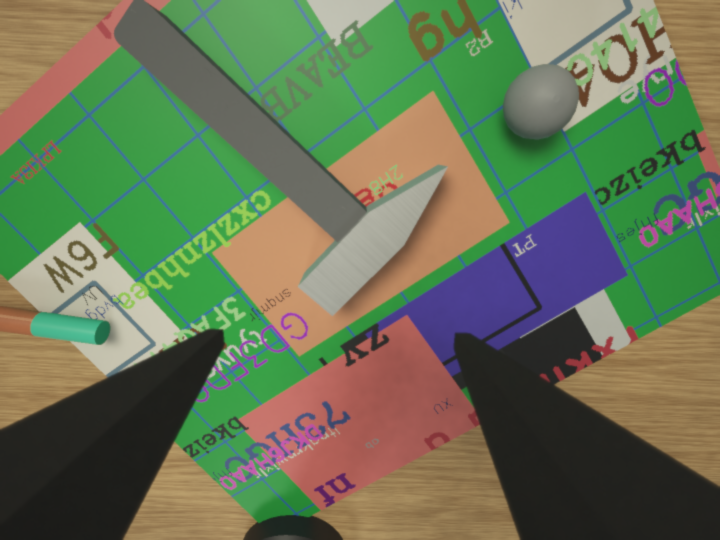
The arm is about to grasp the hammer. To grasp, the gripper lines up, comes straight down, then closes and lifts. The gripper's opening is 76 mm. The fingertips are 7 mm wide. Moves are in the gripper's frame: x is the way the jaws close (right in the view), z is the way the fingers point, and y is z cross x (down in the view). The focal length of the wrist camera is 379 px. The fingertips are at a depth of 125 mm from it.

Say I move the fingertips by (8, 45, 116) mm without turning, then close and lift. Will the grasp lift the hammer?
No

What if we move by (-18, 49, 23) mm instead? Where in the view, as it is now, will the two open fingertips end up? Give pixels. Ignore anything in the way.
(210, 414) and (388, 417)

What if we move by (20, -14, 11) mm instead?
(289, 285) and (507, 288)
